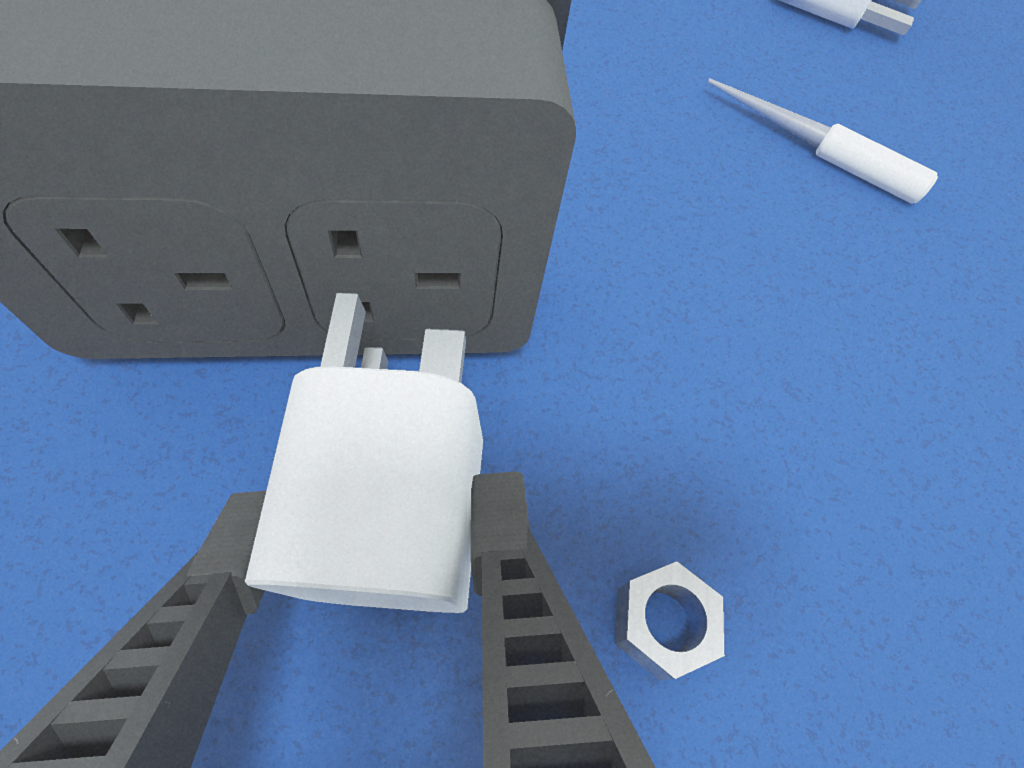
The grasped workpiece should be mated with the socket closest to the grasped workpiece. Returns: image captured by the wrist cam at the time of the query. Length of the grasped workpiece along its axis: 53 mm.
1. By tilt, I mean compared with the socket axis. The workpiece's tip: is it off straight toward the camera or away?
Toward, by 5°.
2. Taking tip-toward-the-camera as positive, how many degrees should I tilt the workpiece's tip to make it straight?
-5 degrees
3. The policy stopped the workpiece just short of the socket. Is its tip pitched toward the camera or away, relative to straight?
Its tip is pitched toward the camera.
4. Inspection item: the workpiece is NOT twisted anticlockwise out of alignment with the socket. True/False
False
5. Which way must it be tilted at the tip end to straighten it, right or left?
left
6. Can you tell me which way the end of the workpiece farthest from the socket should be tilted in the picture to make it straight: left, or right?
Right
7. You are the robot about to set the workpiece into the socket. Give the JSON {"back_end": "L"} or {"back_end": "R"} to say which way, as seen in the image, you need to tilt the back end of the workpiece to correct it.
{"back_end": "R"}
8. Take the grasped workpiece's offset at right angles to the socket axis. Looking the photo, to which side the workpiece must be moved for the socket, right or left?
Left
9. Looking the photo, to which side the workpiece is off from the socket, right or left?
Right
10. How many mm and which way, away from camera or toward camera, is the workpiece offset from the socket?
6.3 mm away from the camera.
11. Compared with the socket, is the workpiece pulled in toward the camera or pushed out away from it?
Pushed out
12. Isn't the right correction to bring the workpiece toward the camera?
Yes
